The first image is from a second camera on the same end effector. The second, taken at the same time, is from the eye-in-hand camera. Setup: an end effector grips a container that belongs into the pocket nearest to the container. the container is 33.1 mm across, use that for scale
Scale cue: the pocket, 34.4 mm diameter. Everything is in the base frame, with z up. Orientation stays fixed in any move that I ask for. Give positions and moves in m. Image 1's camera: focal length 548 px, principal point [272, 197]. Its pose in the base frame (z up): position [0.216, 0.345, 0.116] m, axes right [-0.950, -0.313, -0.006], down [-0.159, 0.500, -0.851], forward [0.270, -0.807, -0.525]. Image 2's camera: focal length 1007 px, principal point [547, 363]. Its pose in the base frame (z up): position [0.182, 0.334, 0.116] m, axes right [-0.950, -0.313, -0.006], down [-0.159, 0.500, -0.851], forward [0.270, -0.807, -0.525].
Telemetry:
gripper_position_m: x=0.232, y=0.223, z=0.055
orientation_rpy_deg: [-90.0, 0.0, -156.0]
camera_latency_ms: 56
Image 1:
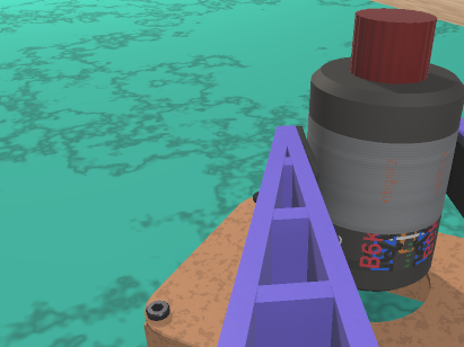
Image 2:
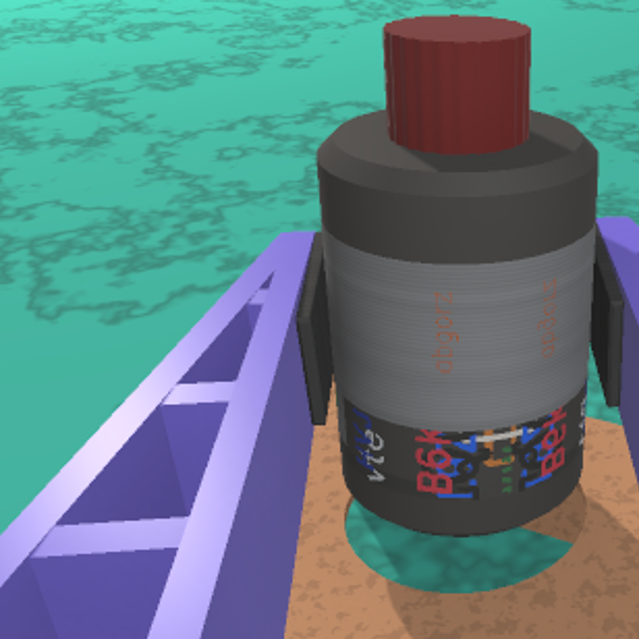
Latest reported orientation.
[-90.0, 0.0, -156.0]

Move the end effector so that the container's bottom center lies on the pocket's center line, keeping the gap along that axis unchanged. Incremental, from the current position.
x=0.000, y=0.000, z=0.000
